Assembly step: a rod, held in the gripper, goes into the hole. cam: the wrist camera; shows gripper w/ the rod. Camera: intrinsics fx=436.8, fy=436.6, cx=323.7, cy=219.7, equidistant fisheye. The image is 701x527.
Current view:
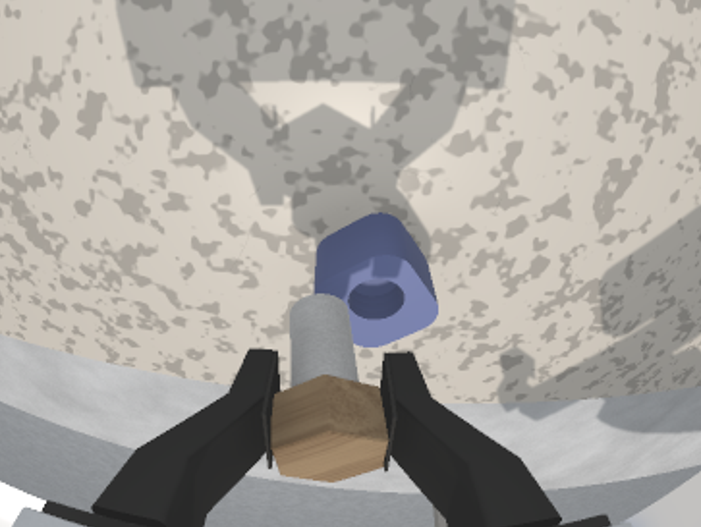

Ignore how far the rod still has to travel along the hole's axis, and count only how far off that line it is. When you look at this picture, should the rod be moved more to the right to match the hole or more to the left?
right
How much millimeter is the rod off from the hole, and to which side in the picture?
19.5 mm to the left
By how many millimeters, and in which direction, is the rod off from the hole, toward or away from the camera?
2.6 mm toward the camera
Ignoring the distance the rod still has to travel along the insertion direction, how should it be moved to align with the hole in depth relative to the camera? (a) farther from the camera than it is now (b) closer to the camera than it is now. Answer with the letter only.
a
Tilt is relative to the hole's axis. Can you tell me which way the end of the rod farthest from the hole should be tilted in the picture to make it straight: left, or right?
Left
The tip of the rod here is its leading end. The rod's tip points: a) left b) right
a
